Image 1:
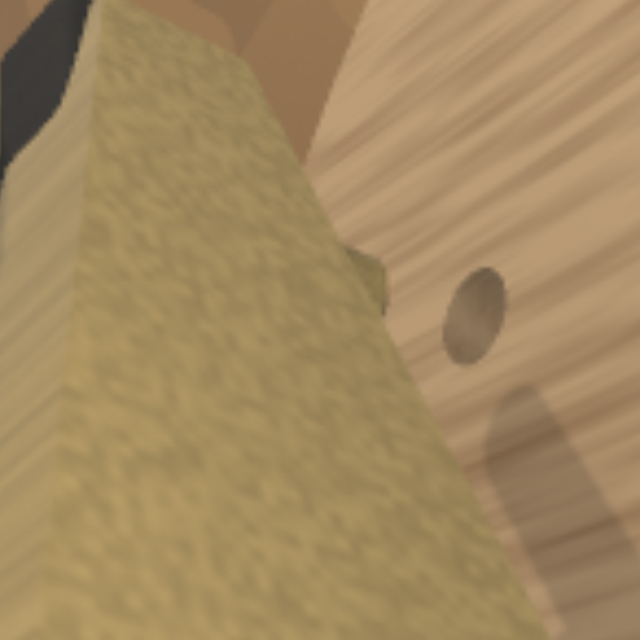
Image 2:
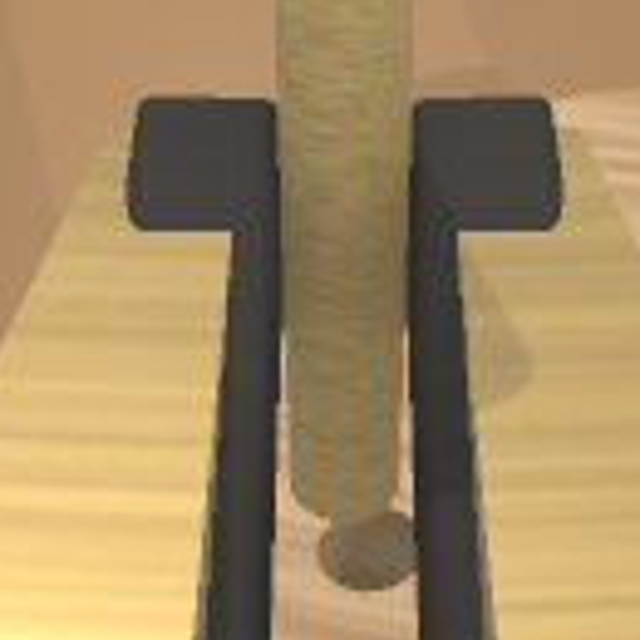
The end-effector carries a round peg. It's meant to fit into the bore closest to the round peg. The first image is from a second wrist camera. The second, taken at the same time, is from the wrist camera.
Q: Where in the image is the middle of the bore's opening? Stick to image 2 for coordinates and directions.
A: (371, 548)
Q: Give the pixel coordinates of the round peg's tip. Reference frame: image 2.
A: (344, 487)
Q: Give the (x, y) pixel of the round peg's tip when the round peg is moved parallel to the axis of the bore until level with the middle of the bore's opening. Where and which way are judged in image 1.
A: (473, 336)
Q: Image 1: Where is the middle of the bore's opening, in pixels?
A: (474, 316)
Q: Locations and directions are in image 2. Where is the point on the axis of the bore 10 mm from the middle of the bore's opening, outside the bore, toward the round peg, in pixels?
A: (349, 449)
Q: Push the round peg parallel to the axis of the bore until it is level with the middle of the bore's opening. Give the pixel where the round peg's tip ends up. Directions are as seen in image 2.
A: (362, 565)
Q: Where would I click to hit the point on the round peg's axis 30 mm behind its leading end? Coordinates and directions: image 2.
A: (344, 82)
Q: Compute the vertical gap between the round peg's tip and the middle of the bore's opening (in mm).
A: 8.1 mm
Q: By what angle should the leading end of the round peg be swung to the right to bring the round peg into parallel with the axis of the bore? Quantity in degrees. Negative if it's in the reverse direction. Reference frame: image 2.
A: +7
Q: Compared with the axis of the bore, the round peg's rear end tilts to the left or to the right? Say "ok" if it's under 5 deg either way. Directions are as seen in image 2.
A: Right
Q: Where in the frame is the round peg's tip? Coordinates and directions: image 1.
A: (363, 307)
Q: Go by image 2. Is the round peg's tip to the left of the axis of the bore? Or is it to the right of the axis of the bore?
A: Left
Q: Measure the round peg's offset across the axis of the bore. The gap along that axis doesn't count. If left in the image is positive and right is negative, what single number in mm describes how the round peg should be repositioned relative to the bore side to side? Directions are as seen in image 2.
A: -0.7 mm
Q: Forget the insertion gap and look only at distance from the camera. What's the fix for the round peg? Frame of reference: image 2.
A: Move it away from the camera.
